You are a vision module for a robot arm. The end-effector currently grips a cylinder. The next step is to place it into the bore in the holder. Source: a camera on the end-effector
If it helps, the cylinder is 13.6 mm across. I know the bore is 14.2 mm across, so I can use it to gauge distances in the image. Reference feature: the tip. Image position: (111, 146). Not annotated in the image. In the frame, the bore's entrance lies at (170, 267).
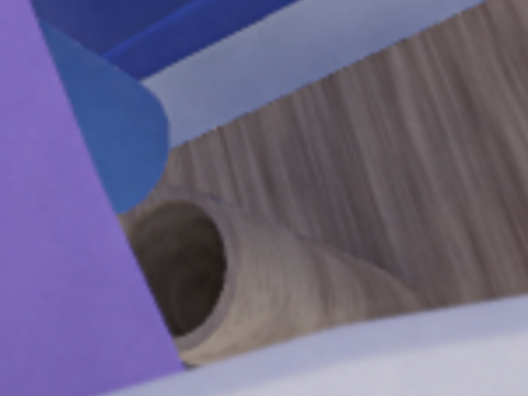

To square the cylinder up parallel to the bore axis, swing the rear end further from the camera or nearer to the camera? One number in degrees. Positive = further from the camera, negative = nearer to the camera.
+2
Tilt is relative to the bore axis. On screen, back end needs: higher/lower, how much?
Lower, 4°
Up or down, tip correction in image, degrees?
Up 4°
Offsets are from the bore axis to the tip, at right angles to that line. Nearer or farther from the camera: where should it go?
farther
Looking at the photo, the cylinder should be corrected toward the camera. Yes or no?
No
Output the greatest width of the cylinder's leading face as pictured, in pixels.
140
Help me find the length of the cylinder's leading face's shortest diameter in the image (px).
110
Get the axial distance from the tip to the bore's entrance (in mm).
19.2
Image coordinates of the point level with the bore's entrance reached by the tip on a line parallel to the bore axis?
(221, 194)
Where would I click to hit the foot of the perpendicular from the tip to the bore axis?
(56, 224)
